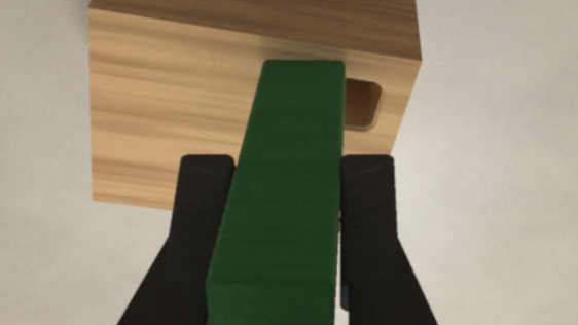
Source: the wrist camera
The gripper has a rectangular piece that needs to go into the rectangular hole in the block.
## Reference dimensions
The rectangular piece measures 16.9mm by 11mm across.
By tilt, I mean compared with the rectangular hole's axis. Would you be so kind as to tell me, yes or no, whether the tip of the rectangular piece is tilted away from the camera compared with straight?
Yes
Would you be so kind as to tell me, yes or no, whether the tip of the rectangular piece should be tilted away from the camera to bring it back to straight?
No
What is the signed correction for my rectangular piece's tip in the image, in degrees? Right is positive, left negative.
-2°
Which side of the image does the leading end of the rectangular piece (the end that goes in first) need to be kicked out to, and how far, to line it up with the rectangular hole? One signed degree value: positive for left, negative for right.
2°
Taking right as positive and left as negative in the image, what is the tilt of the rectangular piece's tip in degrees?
2°
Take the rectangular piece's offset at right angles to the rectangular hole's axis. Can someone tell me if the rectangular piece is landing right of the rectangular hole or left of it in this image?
It's landing left of it.
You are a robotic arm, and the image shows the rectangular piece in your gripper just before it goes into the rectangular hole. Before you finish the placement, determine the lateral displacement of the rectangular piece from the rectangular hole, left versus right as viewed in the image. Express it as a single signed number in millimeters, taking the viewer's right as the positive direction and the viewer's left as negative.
-6 mm
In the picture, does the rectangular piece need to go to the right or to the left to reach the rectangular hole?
It needs to go to the right.
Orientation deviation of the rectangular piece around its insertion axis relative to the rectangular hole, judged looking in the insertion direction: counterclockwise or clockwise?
counterclockwise
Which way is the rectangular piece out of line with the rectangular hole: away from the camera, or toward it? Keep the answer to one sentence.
It is out of line toward the camera.
